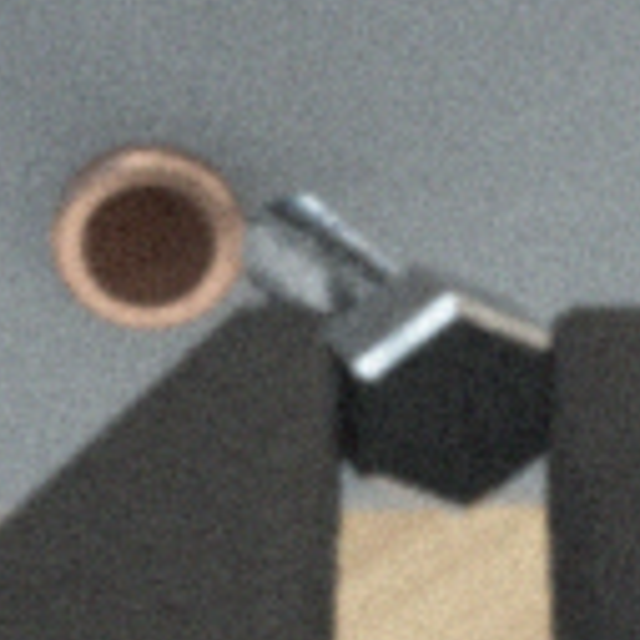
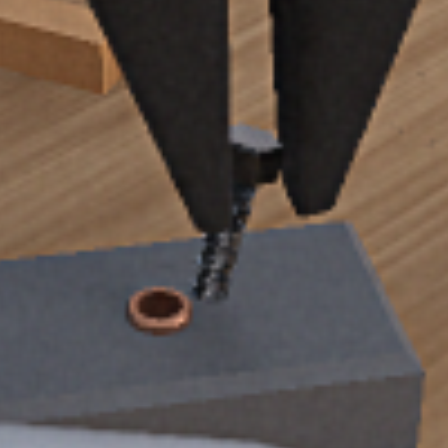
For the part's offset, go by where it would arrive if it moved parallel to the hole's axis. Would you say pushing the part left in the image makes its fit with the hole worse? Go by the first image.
No
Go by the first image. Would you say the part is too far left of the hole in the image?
No
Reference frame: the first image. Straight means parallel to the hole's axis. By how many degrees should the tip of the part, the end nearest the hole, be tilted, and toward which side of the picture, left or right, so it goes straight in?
15° to the right
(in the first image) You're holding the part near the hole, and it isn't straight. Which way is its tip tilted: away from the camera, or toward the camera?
away
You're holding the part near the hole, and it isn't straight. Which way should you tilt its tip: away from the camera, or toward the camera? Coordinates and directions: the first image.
toward
